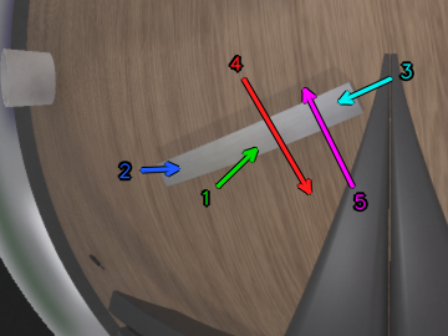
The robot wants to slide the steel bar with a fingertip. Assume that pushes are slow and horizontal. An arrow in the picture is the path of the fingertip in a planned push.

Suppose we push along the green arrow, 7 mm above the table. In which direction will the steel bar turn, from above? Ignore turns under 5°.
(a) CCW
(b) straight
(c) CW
b
